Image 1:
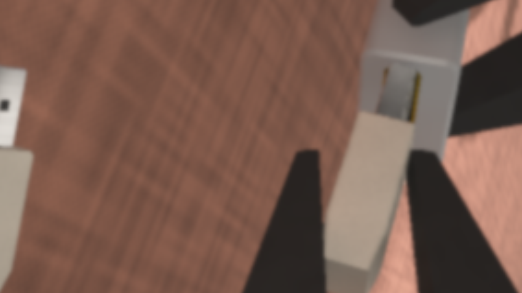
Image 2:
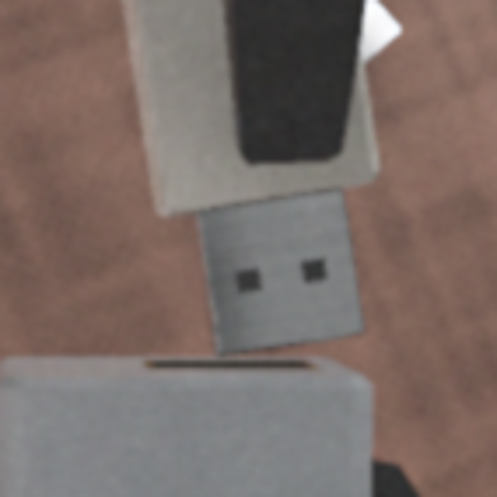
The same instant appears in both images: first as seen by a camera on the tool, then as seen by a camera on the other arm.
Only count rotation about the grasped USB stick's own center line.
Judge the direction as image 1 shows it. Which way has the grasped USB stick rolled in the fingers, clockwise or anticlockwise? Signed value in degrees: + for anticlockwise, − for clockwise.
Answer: 3.5
